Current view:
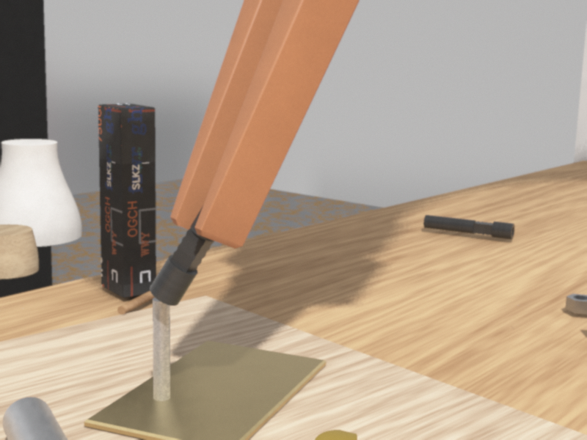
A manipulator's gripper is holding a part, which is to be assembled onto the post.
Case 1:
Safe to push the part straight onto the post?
No. Tilt the part's back end 29° to the left and 11° further from the camera, pivoting on its lower end. Move the part 0.9 mm to the left and 6.1 mm further from the camera. Then slide it straight on.
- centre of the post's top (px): x=161, y=299
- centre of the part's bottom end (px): x=163, y=296
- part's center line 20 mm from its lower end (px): x=192, y=249
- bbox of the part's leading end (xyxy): [149, 286, 178, 306]
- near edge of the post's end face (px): x=161, y=301
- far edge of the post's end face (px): x=161, y=296
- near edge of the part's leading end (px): x=162, y=303
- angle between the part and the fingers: 20°
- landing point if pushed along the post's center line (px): x=163, y=304
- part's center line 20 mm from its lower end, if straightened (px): x=163, y=239
